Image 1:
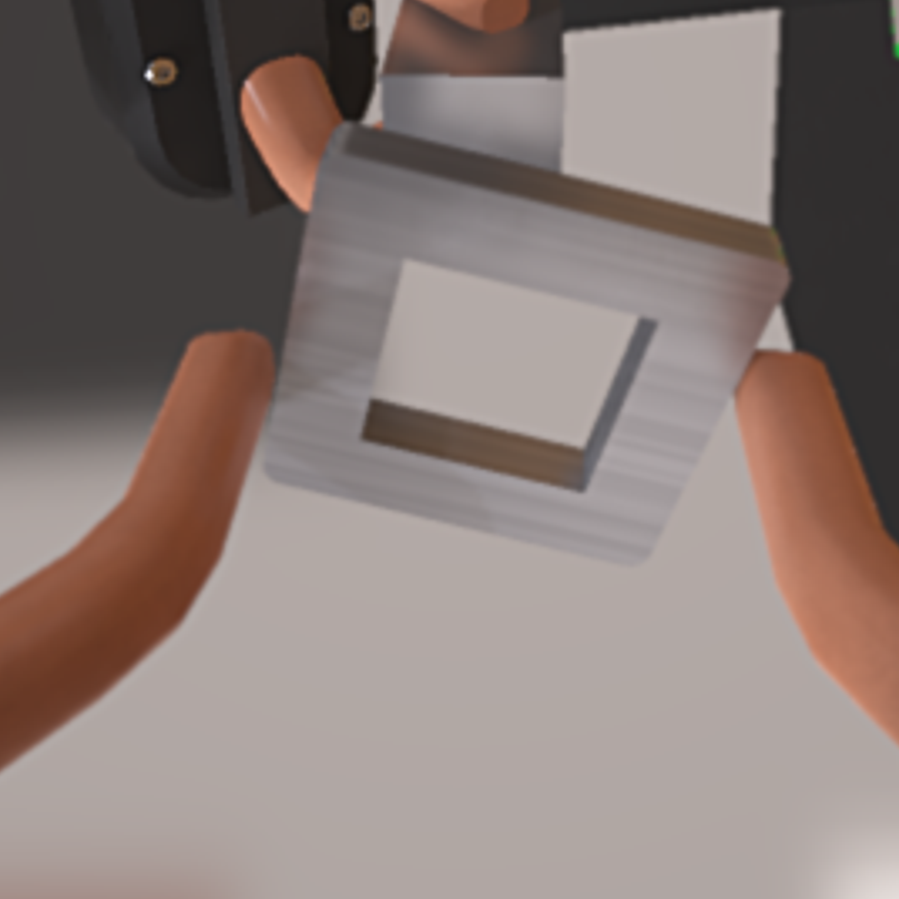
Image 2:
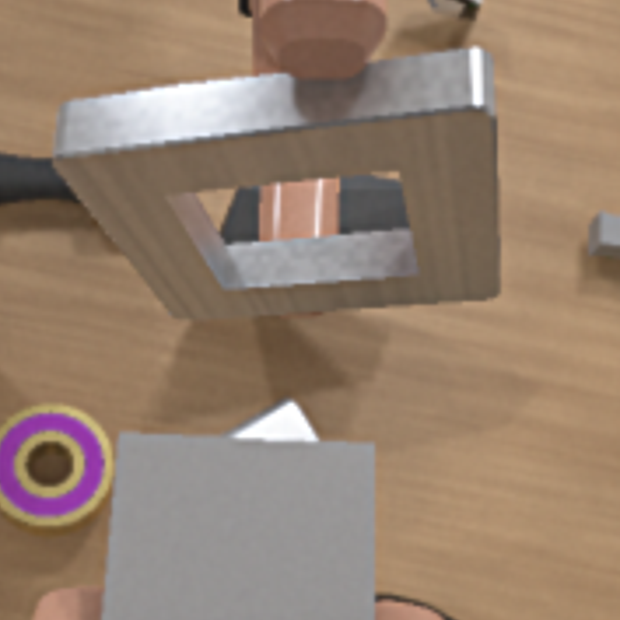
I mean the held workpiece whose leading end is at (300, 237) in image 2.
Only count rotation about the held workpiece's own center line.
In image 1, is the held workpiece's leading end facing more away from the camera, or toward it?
Away
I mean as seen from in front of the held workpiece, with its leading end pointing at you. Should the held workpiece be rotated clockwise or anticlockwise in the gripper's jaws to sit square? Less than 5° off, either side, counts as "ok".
Clockwise
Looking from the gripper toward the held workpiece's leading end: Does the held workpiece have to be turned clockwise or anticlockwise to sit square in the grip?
Anticlockwise
